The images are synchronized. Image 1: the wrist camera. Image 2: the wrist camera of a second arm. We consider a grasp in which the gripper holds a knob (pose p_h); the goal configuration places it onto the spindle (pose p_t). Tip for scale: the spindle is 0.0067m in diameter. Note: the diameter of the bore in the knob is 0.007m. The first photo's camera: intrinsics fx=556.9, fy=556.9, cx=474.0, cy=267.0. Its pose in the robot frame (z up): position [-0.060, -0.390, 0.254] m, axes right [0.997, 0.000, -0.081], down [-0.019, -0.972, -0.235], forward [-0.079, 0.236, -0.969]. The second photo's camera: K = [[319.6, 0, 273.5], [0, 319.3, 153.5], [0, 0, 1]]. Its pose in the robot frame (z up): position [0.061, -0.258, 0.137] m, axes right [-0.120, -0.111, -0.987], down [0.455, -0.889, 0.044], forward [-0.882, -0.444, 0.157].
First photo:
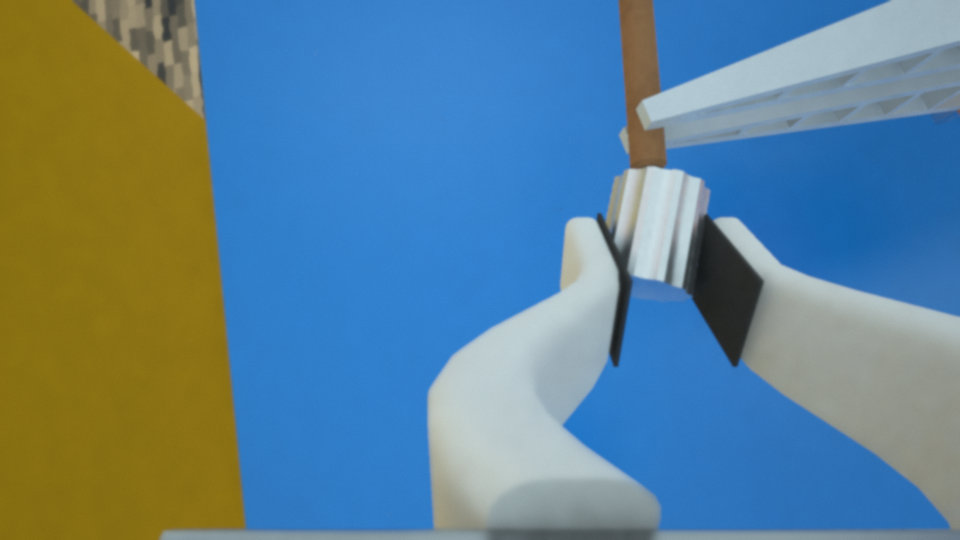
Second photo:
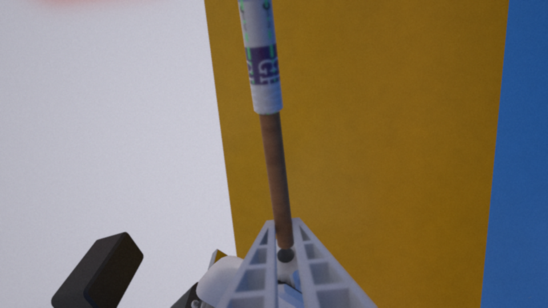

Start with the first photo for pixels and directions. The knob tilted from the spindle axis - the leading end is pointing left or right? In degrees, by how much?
14° right
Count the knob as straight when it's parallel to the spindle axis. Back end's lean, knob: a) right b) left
b
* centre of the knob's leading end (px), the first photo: [660, 187]
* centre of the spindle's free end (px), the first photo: [648, 169]
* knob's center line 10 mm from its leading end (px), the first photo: [651, 237]
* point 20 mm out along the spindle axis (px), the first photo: [656, 272]
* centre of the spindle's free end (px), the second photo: [285, 244]
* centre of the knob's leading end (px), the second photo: [285, 255]
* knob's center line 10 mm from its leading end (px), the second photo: [288, 268]
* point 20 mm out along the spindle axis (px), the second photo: [290, 280]
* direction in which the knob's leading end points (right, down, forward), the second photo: [-0.14, -0.75, -0.64]
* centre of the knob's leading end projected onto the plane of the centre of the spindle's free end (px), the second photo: [284, 248]
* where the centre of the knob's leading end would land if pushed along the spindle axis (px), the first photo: [659, 168]
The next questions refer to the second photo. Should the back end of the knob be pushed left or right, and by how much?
Left, 3°
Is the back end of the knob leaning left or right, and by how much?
Right, 3°
